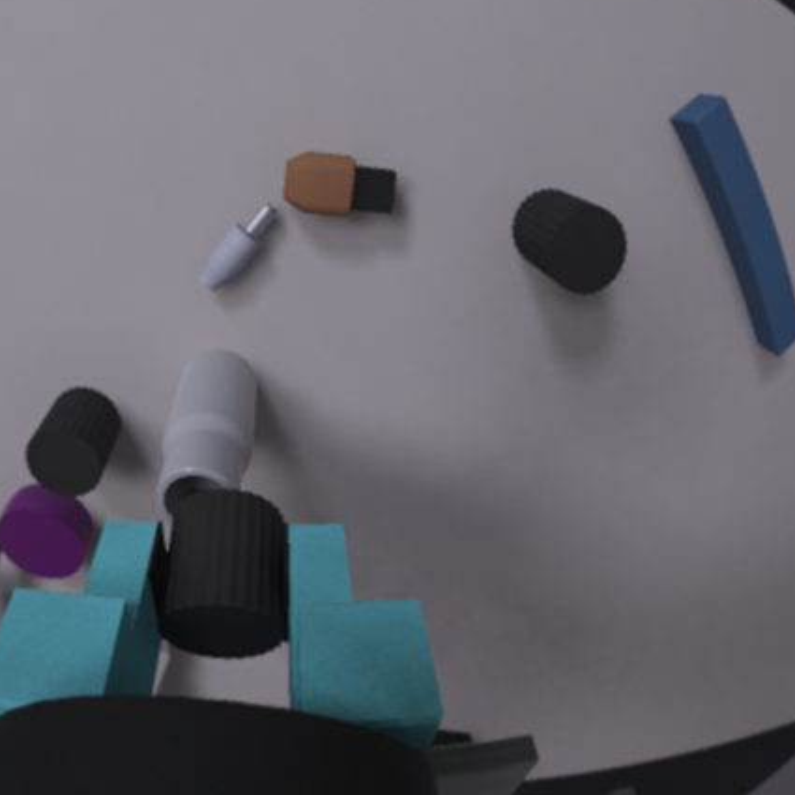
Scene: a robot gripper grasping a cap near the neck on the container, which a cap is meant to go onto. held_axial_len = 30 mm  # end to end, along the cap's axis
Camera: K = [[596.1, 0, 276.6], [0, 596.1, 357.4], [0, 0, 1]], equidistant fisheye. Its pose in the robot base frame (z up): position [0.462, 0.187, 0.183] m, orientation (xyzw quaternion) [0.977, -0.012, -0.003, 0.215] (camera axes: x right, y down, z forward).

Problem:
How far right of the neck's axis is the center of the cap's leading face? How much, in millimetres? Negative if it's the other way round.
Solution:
8

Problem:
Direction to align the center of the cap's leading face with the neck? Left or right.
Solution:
Left

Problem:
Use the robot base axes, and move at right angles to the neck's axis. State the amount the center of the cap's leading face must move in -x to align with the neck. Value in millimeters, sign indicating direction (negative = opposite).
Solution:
8

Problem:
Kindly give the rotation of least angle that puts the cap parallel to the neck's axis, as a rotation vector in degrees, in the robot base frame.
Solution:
[-13, 1, 0]

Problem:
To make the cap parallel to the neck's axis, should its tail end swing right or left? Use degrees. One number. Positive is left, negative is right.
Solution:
2

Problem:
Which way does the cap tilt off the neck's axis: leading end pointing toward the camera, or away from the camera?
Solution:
Toward

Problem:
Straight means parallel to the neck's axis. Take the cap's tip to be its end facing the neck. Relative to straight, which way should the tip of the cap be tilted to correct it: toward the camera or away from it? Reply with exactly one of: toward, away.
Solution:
away

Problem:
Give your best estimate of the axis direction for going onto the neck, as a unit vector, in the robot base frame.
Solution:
[0.00, 0.00, -1.00]

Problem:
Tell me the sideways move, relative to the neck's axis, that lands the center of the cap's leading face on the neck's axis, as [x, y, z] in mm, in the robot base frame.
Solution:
[-8.3, 0.8, 0.0]
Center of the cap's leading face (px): (228, 523)
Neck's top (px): (197, 502)
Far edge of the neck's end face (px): (194, 532)
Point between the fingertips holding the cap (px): (225, 560)
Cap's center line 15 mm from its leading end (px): (225, 576)
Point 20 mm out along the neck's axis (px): (187, 557)
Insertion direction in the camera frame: [0.00, -0.42, 0.91]
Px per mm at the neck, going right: 4.0
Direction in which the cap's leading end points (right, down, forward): [0.00, -0.61, 0.79]
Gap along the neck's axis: 7 mm
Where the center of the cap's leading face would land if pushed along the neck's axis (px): (230, 505)
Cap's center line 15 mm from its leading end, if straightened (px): (224, 567)
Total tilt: 13°
